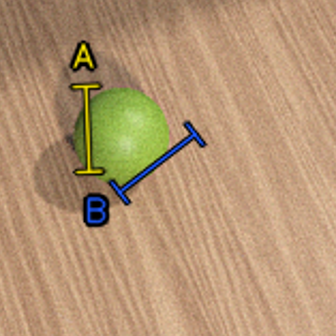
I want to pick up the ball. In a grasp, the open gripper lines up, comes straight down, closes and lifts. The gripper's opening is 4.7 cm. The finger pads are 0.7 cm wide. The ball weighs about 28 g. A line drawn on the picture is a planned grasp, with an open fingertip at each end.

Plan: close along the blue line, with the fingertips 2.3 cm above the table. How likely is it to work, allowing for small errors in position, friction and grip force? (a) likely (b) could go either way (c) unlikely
c
